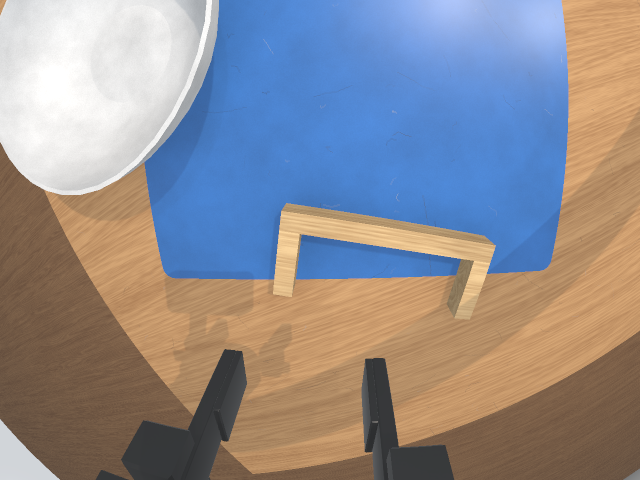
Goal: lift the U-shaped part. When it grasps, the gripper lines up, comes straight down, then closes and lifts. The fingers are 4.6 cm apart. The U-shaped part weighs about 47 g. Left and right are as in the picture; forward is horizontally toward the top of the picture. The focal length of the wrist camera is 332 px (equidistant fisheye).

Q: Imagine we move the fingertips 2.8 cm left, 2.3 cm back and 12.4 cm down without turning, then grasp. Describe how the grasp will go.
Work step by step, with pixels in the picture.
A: Open fingertips: (253, 278) and (313, 281)
Their height above the table: 1.2 cm
Way in: clear.
The fingers overlap it by 1.0 cm from their tips.
Width at the pads: 1.5 cm
Once gripped, the pads press on it head-on.
Weight: about 47 g
Center of mass: (387, 249), 8.0 cm horizontally from the middle of where it's gripped
The pads can hold that.
Answer: It's held firmly, and lifts cleanly.

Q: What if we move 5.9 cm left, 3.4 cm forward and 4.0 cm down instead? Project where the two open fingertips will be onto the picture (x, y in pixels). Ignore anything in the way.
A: (147, 246) and (231, 250)

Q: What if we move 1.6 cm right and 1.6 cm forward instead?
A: (282, 337) and (409, 341)

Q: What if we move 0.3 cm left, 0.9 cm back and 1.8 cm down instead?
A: (251, 356) and (353, 362)

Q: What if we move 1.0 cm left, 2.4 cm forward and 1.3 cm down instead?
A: (221, 297) and (338, 303)
